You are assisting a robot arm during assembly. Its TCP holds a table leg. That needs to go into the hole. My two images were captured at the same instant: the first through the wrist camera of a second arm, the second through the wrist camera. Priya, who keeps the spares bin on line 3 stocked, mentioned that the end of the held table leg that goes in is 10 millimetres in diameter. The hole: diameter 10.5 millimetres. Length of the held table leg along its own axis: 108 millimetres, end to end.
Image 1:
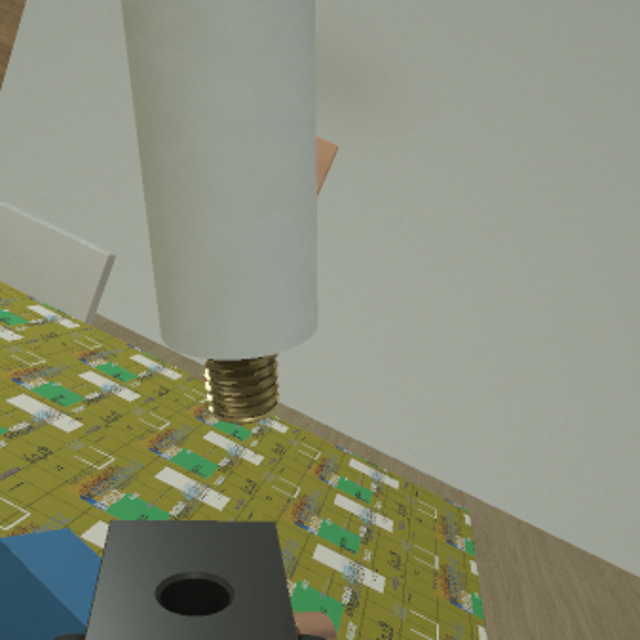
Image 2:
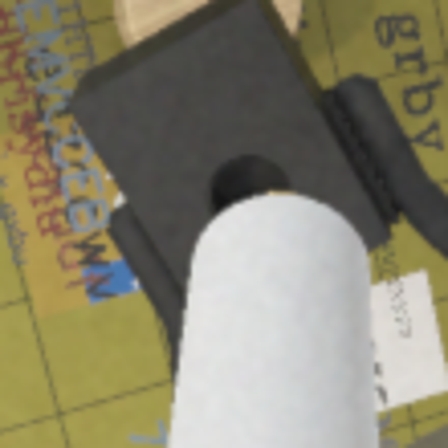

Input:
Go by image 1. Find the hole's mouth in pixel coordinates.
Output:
(194, 592)

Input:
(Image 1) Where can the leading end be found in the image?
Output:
(243, 407)

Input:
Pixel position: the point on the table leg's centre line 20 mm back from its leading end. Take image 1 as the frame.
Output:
(234, 266)

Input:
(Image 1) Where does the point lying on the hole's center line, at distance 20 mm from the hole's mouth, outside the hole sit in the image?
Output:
(196, 471)

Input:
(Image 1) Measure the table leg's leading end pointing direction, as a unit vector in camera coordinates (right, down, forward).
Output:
[0.08, 0.85, 0.52]

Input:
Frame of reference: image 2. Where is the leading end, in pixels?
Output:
(282, 226)

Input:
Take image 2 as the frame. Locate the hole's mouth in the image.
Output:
(249, 197)

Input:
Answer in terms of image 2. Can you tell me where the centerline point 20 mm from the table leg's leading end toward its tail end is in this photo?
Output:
(279, 310)

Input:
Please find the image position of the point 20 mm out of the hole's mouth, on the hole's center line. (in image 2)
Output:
(246, 243)

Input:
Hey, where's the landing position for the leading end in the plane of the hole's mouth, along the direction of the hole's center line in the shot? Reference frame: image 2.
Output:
(282, 162)

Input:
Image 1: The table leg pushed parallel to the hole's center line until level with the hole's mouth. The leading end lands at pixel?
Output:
(237, 585)

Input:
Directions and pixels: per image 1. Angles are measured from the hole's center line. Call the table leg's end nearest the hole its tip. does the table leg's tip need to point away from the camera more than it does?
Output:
no

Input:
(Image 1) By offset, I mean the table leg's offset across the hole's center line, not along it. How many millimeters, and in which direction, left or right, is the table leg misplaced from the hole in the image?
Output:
6.4 mm, right

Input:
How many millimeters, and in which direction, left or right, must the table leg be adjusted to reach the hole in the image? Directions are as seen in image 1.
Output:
6.4 mm, left

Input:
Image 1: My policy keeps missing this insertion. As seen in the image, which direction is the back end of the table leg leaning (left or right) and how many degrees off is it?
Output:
Left, 5 degrees

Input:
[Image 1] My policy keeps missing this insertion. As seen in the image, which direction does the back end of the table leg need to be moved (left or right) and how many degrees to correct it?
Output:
Right, 5 degrees

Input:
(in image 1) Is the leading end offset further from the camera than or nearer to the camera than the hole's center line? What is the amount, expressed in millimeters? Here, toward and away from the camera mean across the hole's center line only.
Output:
further, 2.3 mm
